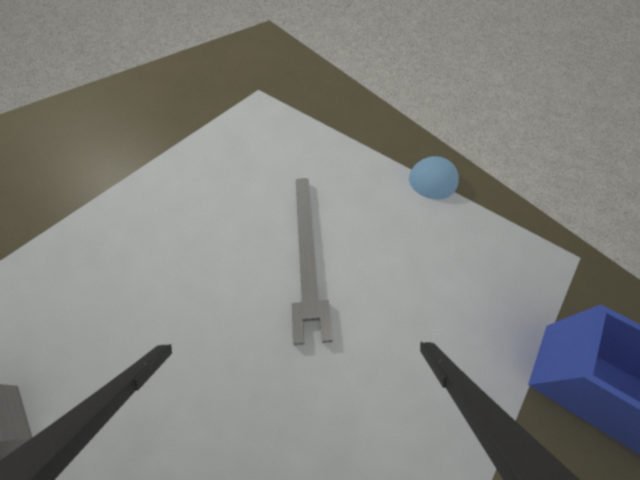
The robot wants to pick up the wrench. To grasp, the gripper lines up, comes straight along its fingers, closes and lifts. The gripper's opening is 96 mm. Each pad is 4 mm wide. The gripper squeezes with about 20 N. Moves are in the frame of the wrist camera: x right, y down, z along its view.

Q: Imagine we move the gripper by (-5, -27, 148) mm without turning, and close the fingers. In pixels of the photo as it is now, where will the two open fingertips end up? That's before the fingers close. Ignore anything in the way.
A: (250, 256) and (358, 255)

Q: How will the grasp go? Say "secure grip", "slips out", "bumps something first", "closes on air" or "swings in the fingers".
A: secure grip
